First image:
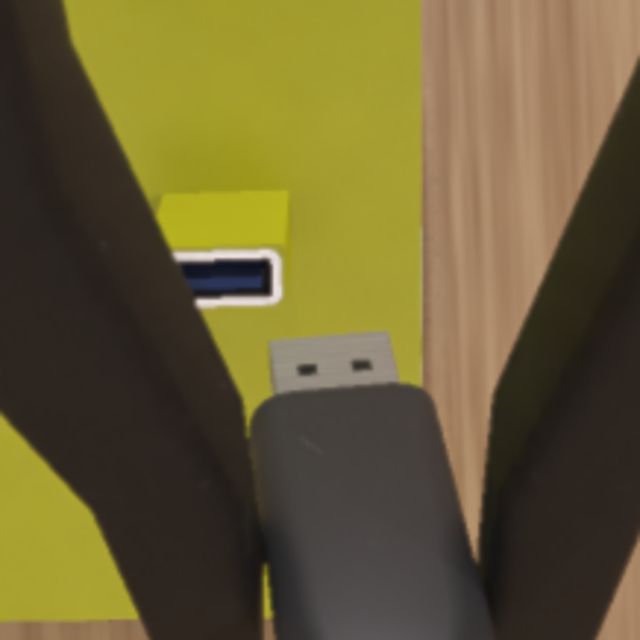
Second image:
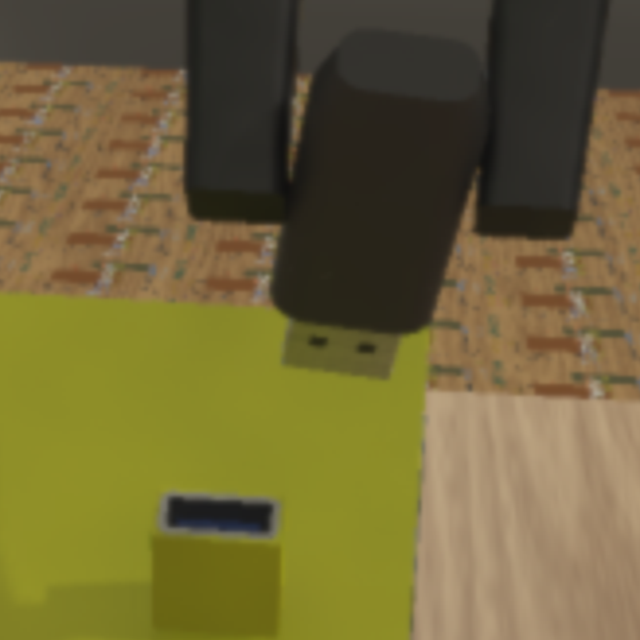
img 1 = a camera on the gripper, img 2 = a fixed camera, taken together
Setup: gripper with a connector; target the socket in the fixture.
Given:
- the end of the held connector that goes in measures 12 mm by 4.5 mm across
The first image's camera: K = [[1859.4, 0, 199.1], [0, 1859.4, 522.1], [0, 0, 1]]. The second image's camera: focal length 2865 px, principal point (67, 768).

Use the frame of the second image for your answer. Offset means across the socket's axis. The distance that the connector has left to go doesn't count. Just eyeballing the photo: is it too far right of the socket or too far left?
It's too far right.
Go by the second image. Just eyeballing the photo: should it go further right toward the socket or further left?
It should go further left.
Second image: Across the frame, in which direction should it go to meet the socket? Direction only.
left
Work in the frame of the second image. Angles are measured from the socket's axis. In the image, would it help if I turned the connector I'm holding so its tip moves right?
Yes
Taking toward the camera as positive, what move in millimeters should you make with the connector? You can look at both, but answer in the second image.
1.4 mm
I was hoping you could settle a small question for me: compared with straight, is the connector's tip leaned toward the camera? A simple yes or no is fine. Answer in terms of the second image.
No
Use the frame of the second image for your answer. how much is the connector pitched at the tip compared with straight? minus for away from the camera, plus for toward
-11°
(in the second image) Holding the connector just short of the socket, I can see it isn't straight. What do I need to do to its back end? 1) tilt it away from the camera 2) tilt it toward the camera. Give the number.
1
